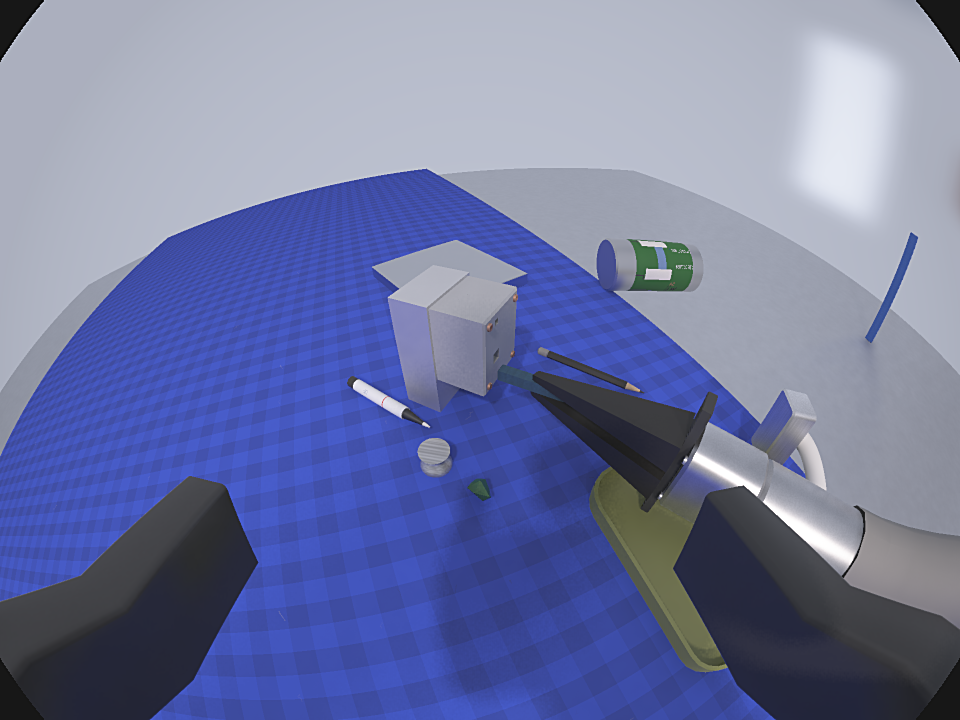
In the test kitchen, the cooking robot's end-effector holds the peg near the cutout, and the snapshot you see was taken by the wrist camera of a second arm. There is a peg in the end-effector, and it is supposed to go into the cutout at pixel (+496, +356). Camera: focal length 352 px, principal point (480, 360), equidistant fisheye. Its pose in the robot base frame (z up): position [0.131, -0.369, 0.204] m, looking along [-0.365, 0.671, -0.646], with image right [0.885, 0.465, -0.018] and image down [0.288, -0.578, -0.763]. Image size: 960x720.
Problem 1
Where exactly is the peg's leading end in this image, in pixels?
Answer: (499, 371)

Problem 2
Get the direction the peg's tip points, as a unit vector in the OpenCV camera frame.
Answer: [-0.89, -0.29, 0.37]

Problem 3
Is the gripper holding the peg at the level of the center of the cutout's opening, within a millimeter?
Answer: No

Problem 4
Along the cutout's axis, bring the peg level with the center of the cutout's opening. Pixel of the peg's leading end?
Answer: (494, 370)

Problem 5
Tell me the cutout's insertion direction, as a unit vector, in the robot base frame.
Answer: [-1.00, 0.00, 0.00]

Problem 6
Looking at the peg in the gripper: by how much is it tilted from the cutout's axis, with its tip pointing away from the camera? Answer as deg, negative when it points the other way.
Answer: 0.0

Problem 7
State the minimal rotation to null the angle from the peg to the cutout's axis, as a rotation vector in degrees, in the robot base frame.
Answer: [0, 0, 0]

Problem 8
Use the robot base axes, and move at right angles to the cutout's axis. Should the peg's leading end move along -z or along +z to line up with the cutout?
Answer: +z

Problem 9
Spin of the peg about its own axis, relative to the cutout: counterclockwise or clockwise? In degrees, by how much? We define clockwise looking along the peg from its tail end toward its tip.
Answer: Hard to tell from this view: somewhere between 38.0 deg clockwise and 2.0 deg counterclockwise. A closer look or another angle would help.

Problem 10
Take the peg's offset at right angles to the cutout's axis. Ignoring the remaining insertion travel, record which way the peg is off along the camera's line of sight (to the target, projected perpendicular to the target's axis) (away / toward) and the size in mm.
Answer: Away, 4.8 mm
